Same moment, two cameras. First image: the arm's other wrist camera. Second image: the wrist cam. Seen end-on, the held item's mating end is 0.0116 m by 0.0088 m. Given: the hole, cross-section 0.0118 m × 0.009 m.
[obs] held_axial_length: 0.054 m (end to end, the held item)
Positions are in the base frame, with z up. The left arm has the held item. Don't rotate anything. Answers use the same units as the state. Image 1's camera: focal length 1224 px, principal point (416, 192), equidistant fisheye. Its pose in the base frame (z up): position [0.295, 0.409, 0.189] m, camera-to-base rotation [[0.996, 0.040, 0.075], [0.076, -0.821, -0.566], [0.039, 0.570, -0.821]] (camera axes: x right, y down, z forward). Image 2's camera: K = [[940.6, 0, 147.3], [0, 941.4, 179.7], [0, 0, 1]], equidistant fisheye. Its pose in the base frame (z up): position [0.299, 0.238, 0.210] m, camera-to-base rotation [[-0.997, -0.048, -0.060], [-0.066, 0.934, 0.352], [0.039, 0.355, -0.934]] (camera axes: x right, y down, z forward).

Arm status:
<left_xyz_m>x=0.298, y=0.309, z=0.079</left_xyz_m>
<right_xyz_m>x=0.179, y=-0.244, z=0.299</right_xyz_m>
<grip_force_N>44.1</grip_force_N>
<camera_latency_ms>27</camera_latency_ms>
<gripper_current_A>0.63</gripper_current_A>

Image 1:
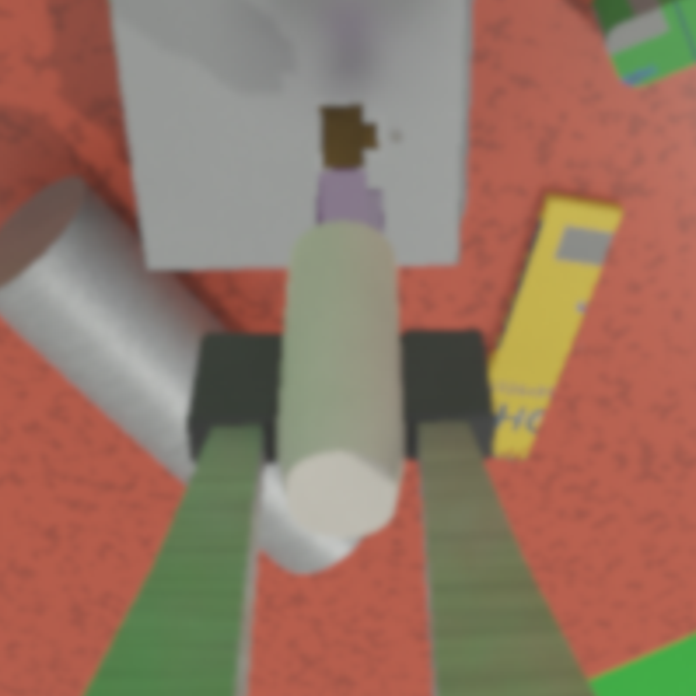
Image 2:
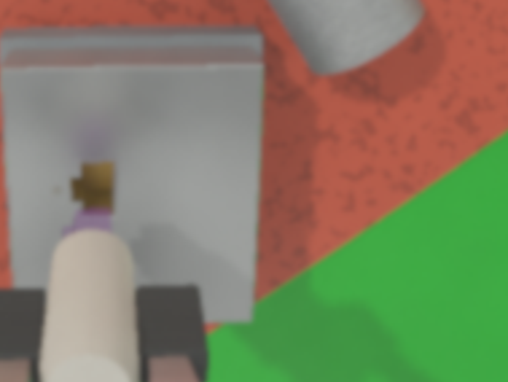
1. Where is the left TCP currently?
x=0.298, y=0.309, z=0.079
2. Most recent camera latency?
27 ms
